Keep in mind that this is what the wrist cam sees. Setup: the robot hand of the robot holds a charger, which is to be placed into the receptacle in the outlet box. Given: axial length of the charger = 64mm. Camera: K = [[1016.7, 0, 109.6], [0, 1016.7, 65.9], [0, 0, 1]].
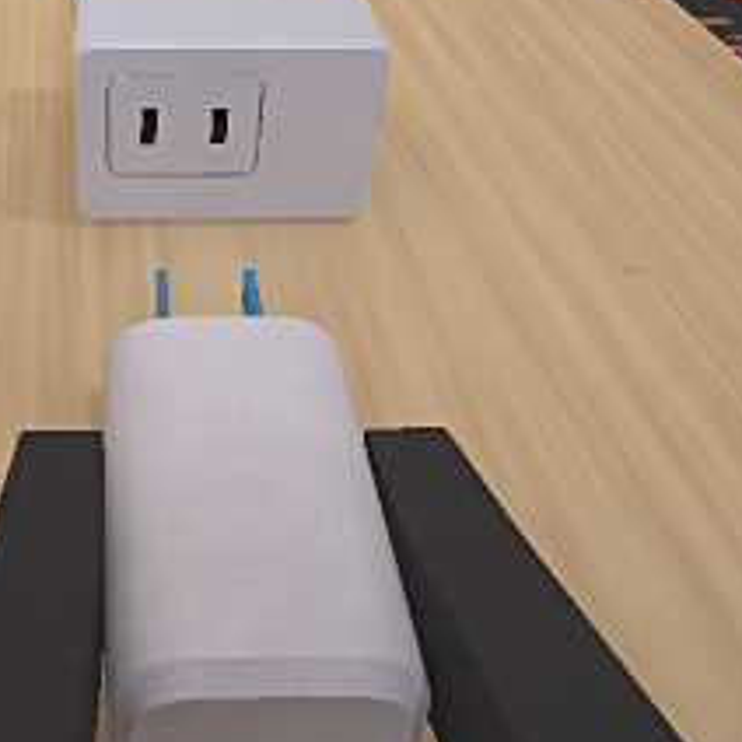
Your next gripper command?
It's lined up and straight, so guide it straight in.
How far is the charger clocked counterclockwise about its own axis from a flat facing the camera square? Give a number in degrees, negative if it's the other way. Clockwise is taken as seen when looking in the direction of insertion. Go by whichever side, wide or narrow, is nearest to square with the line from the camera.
-8
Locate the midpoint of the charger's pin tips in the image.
(204, 284)
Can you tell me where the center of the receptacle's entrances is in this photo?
(184, 127)
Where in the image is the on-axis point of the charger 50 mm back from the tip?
(248, 618)
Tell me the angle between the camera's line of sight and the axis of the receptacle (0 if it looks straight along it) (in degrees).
34 degrees
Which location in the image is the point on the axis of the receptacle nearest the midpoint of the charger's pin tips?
(203, 282)
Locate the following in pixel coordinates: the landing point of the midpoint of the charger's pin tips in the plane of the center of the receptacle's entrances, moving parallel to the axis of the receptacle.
(184, 128)
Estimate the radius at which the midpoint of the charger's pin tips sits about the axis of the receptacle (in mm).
0.3 mm
